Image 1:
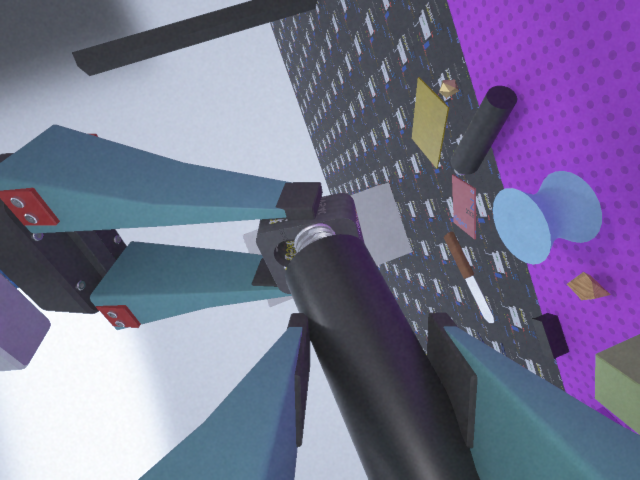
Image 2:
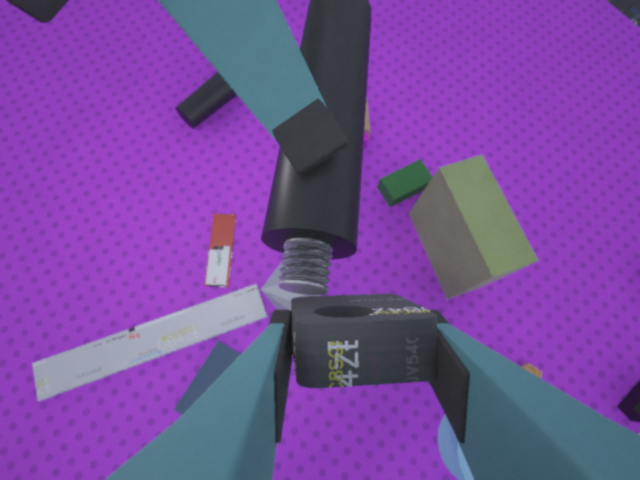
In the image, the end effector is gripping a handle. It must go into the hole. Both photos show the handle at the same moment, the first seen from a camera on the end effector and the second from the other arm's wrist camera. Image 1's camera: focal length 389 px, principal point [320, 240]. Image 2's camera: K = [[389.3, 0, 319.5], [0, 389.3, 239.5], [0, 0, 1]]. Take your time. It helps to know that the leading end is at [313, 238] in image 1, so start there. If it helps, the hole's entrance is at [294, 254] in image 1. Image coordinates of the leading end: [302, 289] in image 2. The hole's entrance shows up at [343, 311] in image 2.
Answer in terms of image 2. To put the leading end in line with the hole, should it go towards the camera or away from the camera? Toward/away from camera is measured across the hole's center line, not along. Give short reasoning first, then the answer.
Image 2: leading end at [302, 289], hole at [343, 311]
Image 1: leading end at [313, 238], hole at [294, 254]
Let g be the gap along the axis, d the offset away from image 2's camera, and s the offset to the right in image 2
s ≈ -11.8 mm
In image 2 it looks 6.4 mm out along the axis: 0.98 g + 0.2 d + 0.01 s = 6.4
In image 1 it looks 6.5 mm across the axis (right is positive): 0.97 d + 0.25 s = 6.5
Solving: g = 4.7 mm, d = 9.7 mm
Final answer: Towards

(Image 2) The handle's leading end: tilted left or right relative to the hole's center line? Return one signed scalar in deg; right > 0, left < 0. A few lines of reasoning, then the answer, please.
Leading end at [302, 289]
50 mm back along its center line: [321, 147]
If it were straight, that would be at [299, 124]
The difference has a component of 20.6 px right
At about 3.1 px/mm, that's 20.6 / 3.1 = 6.6 mm
Its back end leans asin(6.6 / 50) = 8° that way, so its leading end points left
Final answer: -8

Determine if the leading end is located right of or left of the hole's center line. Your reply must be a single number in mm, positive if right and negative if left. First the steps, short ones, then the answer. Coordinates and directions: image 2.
Leading end at [302, 289], hole at [343, 311]
Gap along the axis ≈ 4.6 mm
Pushed straight in, it lands at [303, 305]
Its miss has a component of 40.4 px left
Scale that way ≈ 3.44 px/mm
Offset = 40.4 / 3.44 = 11.7 mm
Final answer: -11.7

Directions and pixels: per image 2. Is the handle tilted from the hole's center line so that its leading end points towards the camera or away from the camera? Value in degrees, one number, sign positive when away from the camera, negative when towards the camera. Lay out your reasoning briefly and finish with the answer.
If it were straight, the handle would be seen about 81° from end-on
It's seen about 101° from end-on
Its back end leans 101 - 81 = 20° away from the camera, so its leading end points towards the camera
Final answer: -20
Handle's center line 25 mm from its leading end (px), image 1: [338, 290]
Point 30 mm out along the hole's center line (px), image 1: [288, 315]
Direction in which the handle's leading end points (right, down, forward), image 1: [-0.34, -0.69, 0.64]
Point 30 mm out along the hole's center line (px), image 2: [341, 203]
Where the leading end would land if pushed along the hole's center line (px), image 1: [313, 230]

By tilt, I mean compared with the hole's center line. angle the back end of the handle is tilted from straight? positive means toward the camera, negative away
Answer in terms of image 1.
-3°

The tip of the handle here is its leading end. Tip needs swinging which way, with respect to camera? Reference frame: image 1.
Away from the camera.
